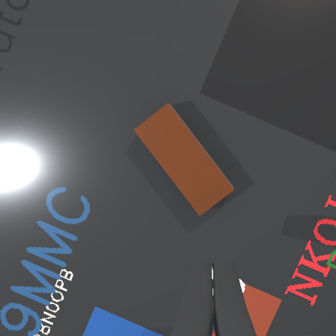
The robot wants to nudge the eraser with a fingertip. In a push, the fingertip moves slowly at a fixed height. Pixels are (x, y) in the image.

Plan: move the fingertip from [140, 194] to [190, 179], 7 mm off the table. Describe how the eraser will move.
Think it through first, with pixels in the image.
In the image, it goes mostly right.
The center of mass is at [184, 158].
The push's line passes below the center of mass.
Pushing right, below the center of mass, turns it counterclockwise.
Answer: It slides, and turns counterclockwise by about 30° (seen from above).
